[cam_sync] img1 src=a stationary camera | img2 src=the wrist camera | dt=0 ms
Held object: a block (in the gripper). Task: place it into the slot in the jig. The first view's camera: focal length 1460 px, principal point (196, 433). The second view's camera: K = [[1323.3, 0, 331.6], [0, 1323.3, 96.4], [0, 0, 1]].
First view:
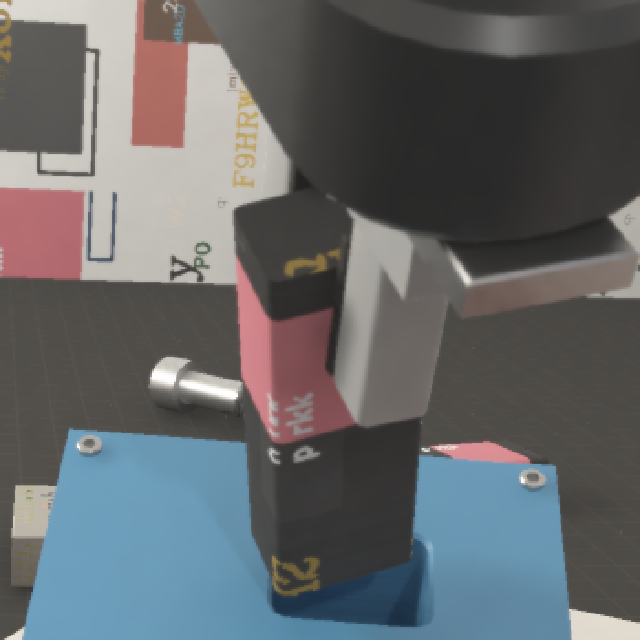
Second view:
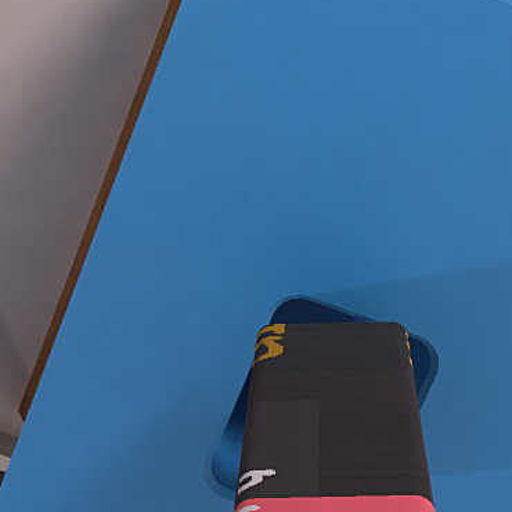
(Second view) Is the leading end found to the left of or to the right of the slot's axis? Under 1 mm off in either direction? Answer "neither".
right
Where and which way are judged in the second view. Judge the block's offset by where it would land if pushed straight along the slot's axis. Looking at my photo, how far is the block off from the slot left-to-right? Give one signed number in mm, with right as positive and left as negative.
+1.9 mm
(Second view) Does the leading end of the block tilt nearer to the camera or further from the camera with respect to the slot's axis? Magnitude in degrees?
further, 4.1°
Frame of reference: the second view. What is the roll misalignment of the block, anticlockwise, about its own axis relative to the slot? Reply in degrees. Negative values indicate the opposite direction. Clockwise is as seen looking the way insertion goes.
22.8
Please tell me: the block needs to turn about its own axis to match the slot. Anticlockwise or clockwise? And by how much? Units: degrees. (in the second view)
clockwise, 22.8°
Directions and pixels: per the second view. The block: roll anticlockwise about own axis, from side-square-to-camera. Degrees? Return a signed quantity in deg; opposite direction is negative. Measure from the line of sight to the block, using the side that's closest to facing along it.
0.5
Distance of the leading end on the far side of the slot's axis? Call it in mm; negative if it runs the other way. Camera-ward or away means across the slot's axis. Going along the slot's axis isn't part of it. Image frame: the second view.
-4.6
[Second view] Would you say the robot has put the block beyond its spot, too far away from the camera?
No
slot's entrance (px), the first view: (351, 573)
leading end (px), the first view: (330, 542)
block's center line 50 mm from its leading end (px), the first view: (331, 368)
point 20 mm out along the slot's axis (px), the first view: (359, 510)
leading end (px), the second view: (333, 422)
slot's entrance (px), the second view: (319, 418)
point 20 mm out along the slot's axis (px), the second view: (320, 499)
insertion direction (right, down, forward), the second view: [-0.01, -0.28, 0.96]
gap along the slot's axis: 9.3 mm
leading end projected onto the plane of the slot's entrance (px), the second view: (333, 388)
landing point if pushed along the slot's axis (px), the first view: (327, 571)
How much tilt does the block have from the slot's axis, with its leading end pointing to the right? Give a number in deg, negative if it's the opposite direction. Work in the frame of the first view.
3.5
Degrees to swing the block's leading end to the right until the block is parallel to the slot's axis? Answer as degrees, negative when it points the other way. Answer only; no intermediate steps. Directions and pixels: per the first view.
-3.5
